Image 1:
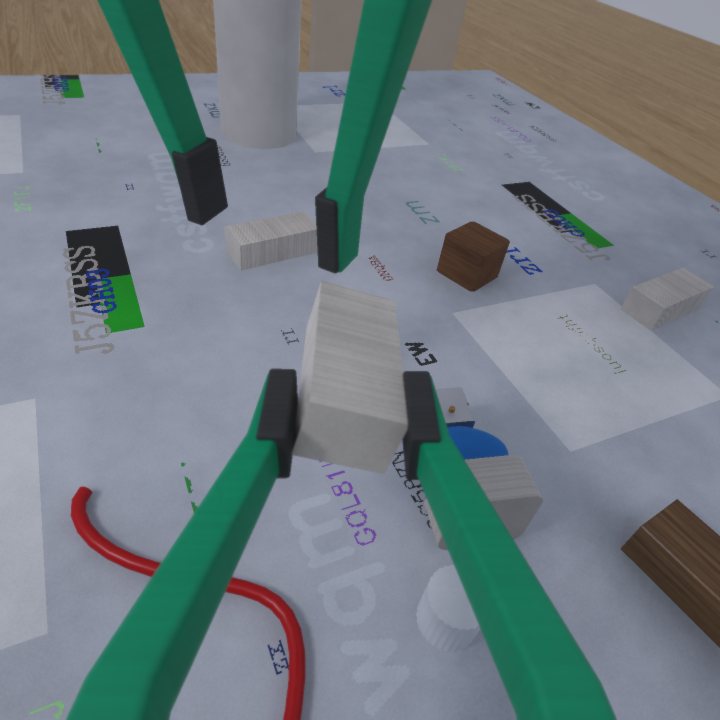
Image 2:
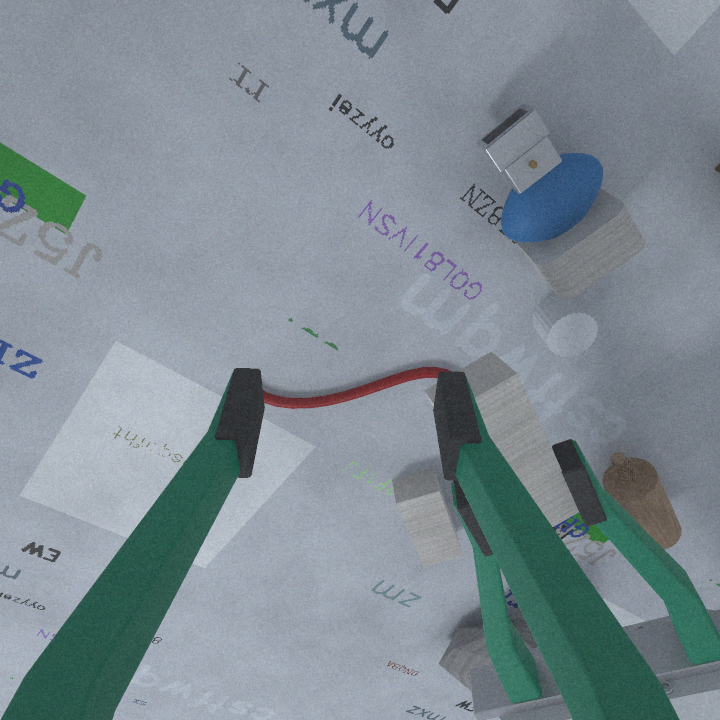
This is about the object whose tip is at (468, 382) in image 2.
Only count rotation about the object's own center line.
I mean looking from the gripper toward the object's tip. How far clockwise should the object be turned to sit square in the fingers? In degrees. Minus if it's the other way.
-16
